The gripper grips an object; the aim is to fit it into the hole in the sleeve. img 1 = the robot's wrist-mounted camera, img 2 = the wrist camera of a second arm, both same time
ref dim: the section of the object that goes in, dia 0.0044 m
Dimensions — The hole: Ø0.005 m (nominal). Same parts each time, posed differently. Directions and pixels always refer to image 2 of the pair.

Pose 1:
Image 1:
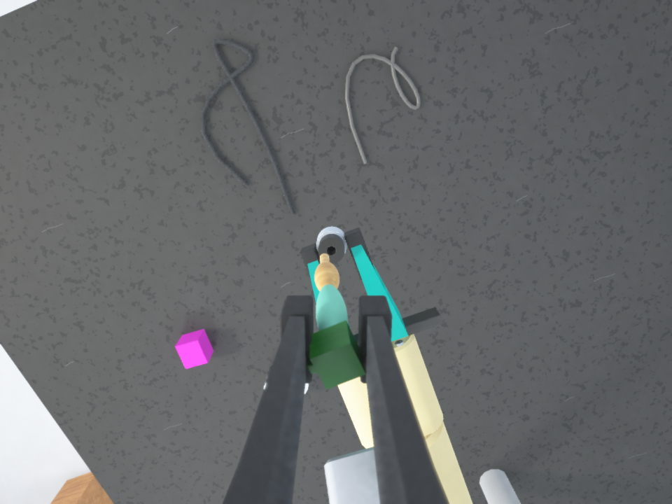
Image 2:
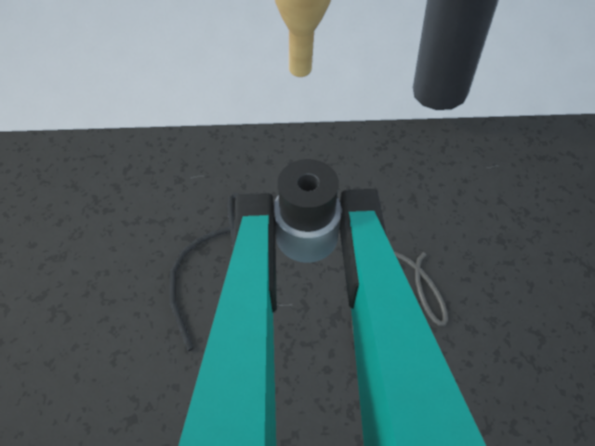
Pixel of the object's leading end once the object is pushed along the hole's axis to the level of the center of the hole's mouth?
(300, 167)

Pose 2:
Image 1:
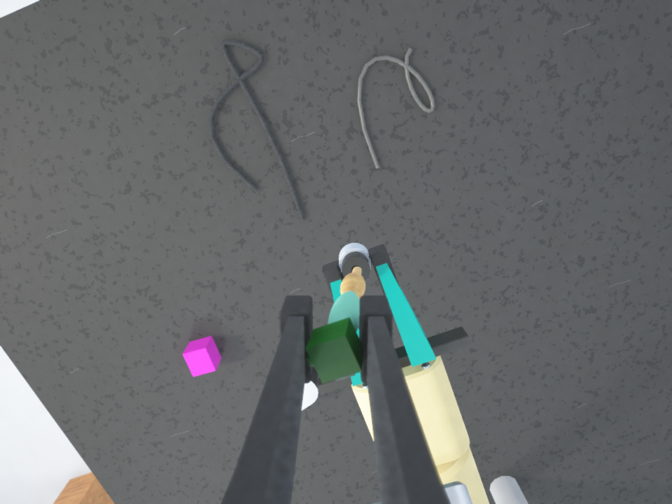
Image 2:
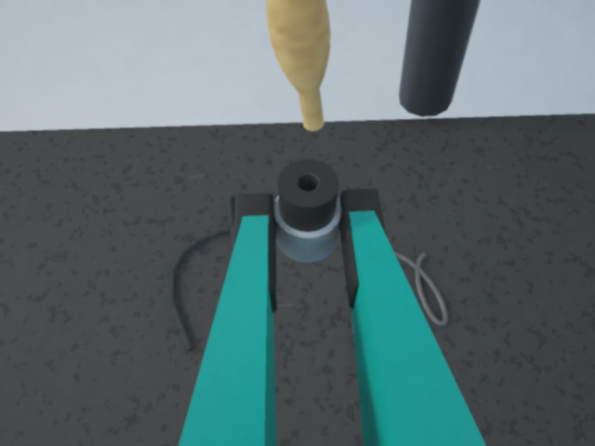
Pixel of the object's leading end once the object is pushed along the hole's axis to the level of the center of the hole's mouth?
(312, 168)

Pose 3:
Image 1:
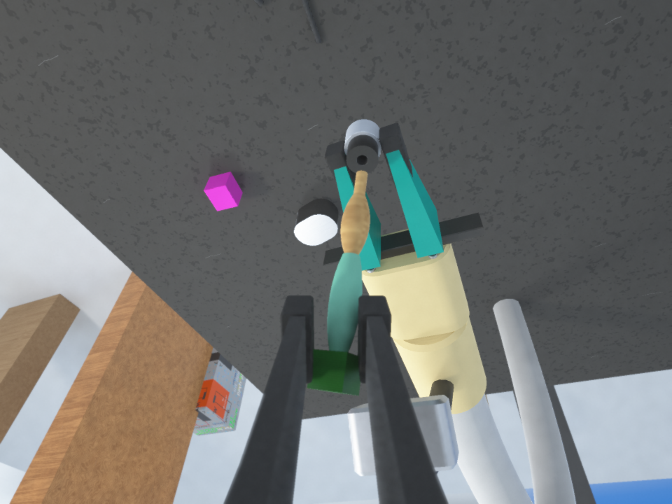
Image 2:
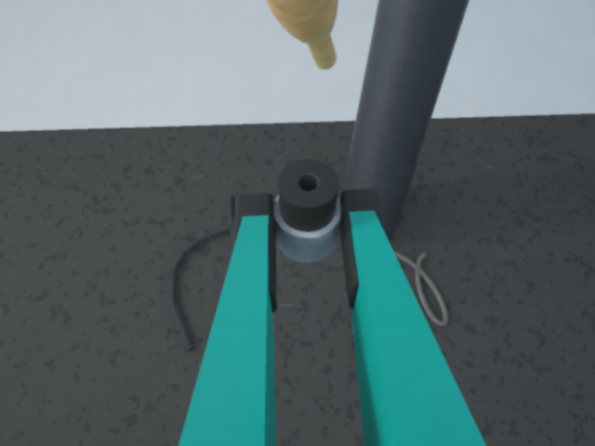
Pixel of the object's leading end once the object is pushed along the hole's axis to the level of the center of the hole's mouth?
(320, 154)

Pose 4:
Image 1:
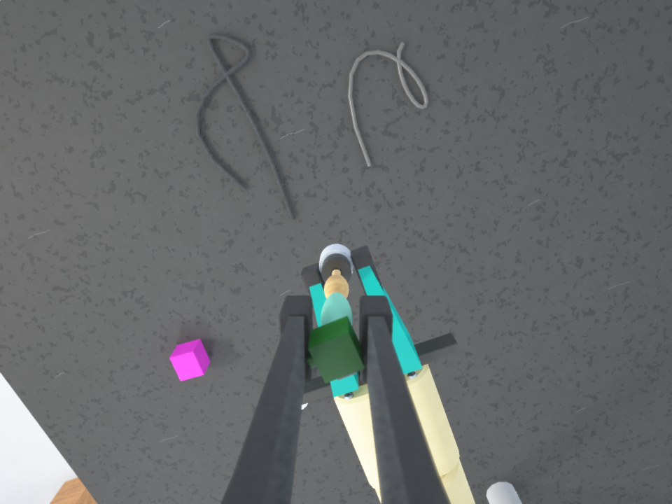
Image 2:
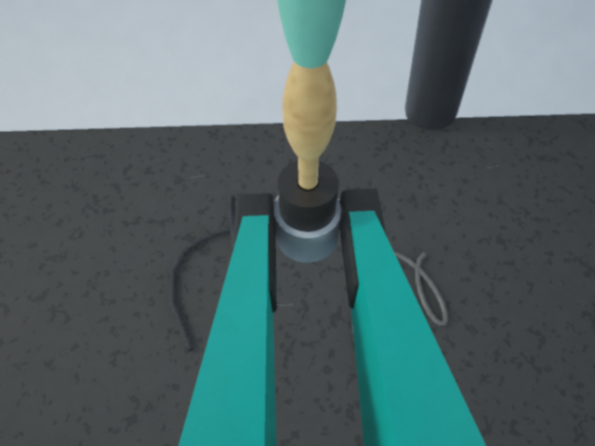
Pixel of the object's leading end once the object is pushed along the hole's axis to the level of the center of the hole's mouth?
(308, 182)

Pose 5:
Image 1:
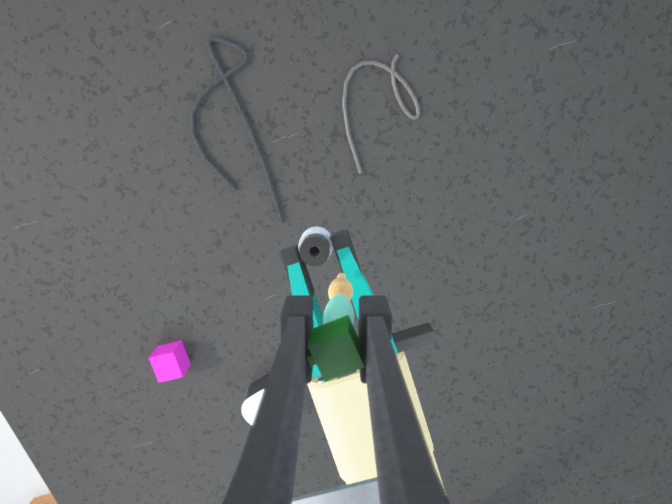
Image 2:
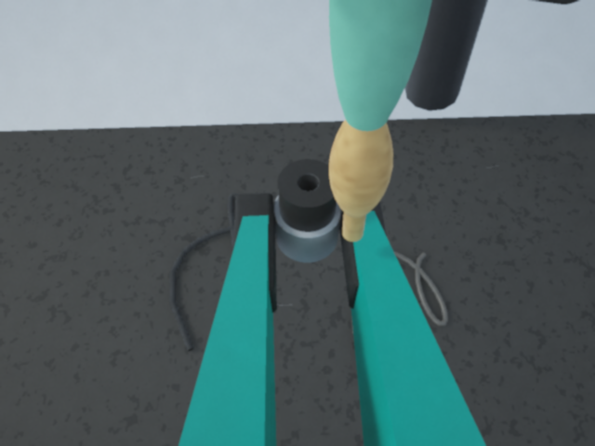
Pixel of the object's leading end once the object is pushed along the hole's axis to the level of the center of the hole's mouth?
(352, 237)

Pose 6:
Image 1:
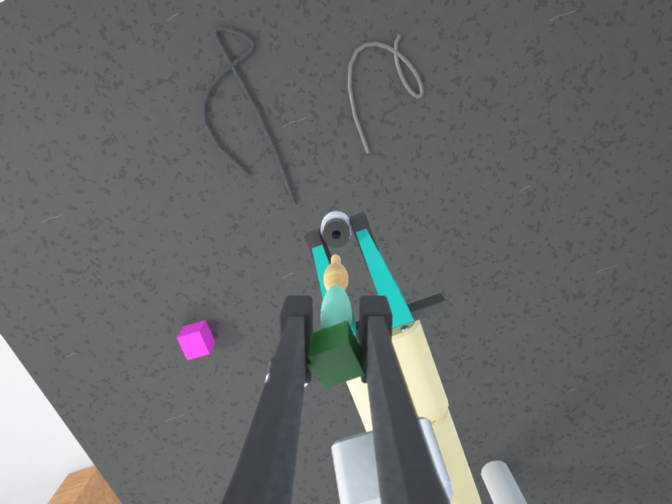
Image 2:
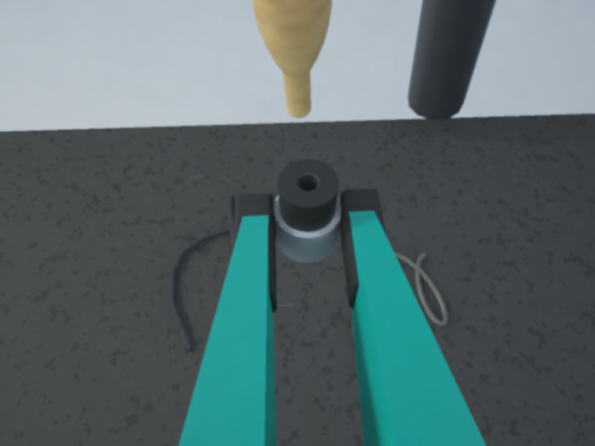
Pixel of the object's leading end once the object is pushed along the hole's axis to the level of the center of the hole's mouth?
(299, 200)
